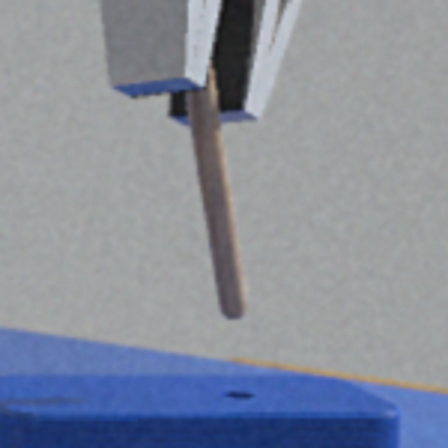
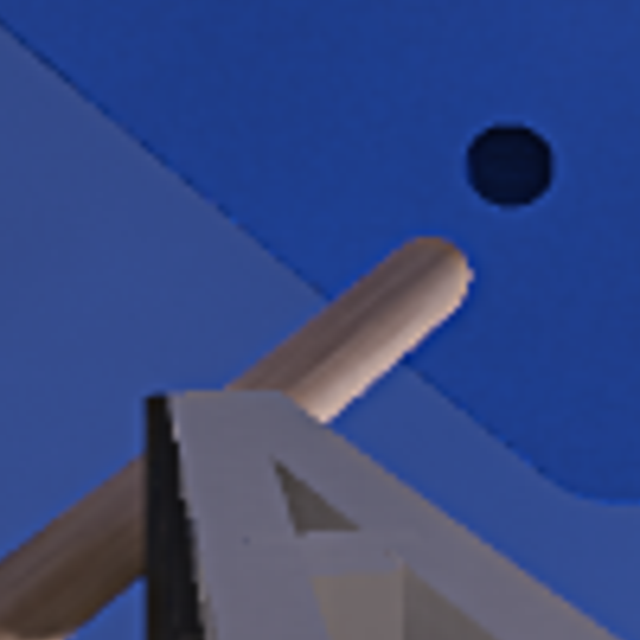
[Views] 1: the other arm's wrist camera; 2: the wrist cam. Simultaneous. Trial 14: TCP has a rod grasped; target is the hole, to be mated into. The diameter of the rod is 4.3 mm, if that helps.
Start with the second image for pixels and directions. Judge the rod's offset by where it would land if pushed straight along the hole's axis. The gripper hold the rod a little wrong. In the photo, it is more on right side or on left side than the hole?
Left side
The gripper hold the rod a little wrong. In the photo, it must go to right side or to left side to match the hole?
Right side
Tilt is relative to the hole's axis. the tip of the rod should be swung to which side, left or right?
left
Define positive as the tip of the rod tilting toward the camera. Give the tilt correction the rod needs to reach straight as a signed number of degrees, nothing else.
-3
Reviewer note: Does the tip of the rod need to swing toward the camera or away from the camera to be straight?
The tip needs to swing 3° away from the camera.
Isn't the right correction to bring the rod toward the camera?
Yes
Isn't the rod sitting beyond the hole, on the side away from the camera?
Yes
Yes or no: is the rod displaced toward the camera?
No
